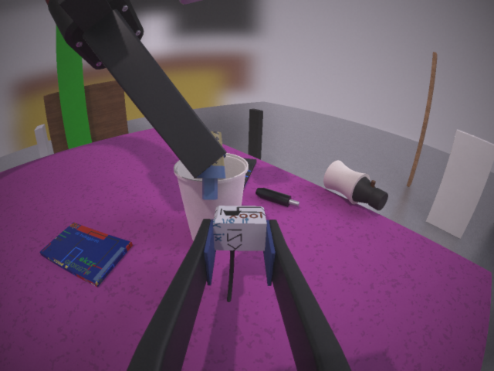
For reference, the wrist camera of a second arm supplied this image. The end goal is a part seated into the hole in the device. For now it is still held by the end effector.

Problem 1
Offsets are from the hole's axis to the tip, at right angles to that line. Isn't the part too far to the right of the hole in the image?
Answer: No
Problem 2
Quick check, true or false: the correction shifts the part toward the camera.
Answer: True
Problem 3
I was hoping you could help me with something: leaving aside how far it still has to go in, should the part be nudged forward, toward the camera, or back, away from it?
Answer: forward
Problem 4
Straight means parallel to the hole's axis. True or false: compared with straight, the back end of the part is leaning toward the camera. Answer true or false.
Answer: false
